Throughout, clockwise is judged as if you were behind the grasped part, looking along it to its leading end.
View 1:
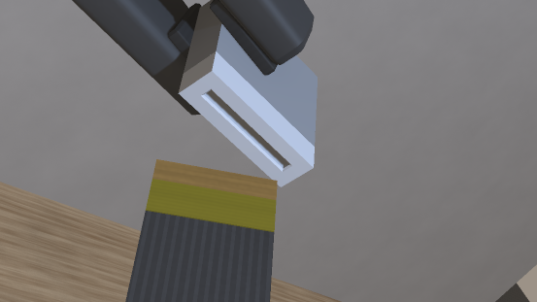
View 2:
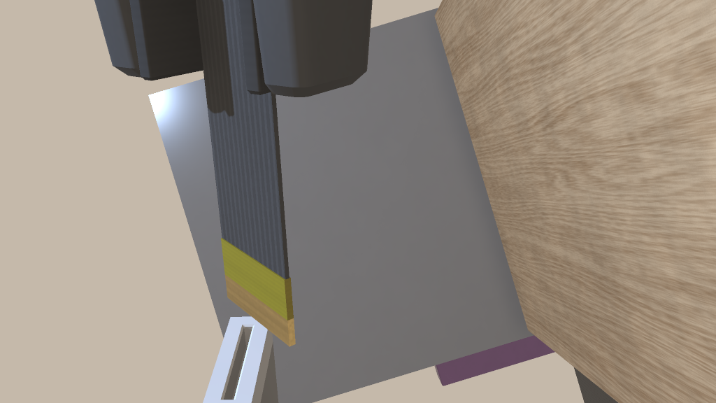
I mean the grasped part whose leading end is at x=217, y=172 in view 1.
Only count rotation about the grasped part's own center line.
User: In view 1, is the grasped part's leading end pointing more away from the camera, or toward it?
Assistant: Away
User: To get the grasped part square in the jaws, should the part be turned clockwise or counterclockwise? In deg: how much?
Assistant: 16.2° counterclockwise
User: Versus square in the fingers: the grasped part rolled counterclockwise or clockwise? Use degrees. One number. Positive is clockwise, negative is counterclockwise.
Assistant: 16.2
